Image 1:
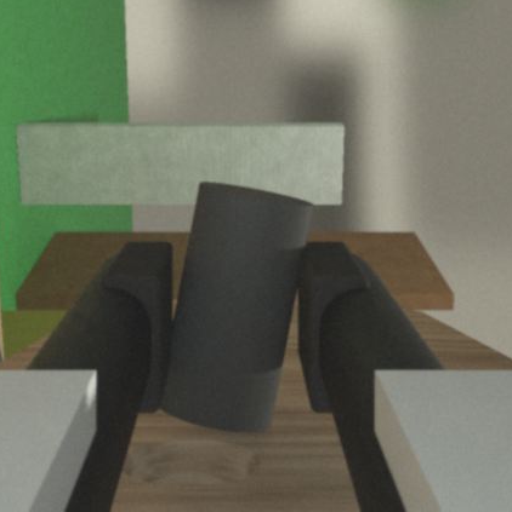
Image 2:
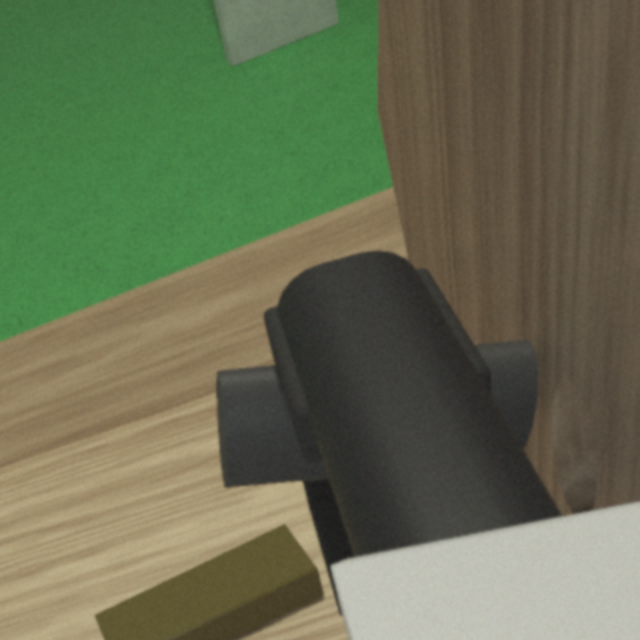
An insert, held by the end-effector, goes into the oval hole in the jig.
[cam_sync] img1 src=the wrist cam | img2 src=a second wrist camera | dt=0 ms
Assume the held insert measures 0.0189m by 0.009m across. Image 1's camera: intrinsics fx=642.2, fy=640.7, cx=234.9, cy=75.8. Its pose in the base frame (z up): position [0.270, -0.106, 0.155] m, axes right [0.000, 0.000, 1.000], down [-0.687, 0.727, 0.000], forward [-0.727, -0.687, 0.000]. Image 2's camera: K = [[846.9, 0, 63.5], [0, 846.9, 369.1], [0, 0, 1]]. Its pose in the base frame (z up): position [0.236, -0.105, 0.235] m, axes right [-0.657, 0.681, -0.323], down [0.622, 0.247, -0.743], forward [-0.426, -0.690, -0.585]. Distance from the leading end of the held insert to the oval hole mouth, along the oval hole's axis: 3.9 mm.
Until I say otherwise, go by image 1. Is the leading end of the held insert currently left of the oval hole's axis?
no
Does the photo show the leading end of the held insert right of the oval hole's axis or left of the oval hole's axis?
right
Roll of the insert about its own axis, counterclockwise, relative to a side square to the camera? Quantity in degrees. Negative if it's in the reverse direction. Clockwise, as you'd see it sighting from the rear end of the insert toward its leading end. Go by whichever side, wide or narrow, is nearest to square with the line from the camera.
4
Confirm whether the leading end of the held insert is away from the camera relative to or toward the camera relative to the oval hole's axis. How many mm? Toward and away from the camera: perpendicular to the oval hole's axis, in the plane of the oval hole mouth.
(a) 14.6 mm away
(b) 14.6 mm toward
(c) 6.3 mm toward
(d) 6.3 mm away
d
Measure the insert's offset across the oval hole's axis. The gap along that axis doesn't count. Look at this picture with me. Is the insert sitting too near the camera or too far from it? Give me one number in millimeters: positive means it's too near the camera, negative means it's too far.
-6.3 mm
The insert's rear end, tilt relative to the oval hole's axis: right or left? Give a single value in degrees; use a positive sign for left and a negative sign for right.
-11
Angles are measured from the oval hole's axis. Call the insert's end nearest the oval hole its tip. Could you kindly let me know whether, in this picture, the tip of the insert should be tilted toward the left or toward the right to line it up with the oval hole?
The tip should be tilted toward the right.
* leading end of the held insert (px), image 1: (214, 413)
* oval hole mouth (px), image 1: (189, 461)
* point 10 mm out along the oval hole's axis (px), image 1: (189, 396)
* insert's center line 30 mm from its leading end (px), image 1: (249, 232)
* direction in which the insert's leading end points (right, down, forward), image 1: [-0.19, 0.98, 0.00]
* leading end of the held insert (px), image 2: (516, 403)
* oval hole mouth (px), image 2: (573, 452)
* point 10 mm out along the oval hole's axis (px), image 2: (485, 471)
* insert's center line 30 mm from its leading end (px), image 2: (272, 426)
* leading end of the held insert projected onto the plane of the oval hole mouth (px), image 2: (549, 396)
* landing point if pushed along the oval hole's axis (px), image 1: (214, 437)
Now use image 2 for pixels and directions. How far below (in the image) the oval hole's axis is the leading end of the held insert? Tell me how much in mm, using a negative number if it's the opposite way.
-7.2
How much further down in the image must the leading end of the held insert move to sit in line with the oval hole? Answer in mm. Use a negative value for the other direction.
7.2
